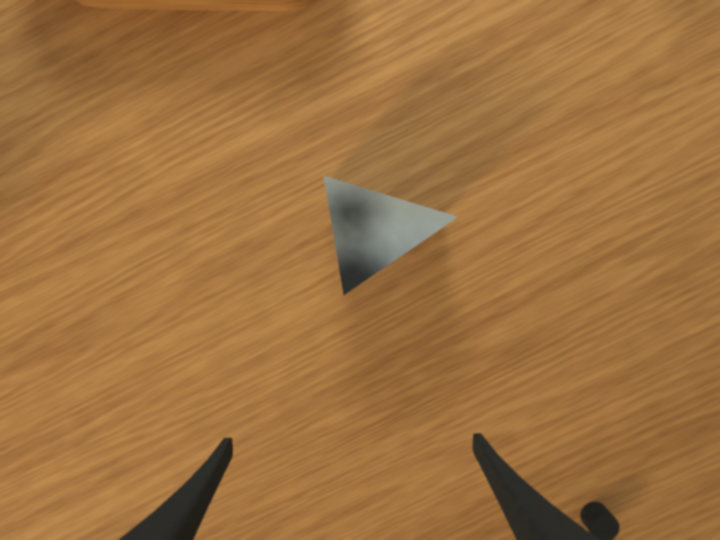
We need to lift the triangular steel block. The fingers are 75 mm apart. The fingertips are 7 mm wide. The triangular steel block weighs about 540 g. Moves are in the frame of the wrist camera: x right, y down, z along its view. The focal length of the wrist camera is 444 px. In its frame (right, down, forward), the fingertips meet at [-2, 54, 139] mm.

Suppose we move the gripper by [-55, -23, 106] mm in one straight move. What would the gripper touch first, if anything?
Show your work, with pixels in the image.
Path of the gripper's tip: [353, 444] to [256, 327]
Height above the table: 125 mm to 16 mm
Nothing is in the way.
Answer: Nothing

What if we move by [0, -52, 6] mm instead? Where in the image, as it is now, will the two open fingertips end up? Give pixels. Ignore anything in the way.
[238, 279] and [467, 277]

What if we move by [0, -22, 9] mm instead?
[240, 370] and [466, 367]
